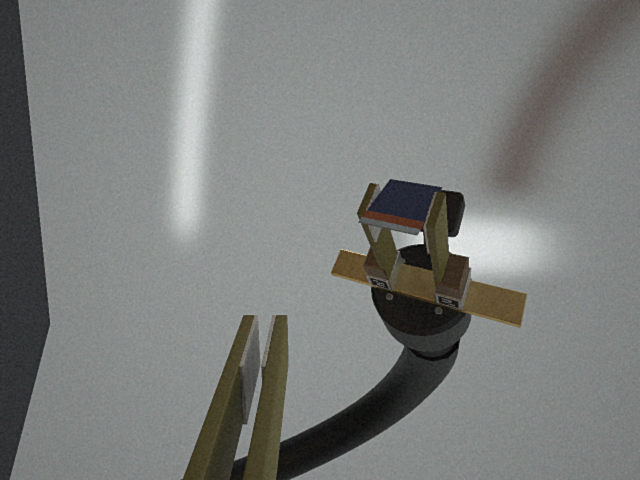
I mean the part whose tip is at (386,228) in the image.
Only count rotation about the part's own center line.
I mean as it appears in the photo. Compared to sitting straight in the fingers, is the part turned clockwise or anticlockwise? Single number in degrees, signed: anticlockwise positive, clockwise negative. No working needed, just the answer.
-2
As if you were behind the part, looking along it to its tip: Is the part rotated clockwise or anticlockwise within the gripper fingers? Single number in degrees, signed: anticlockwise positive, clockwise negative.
+2
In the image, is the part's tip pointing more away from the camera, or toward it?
toward
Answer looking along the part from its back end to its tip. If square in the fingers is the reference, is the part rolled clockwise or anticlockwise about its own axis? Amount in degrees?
2 degrees anticlockwise
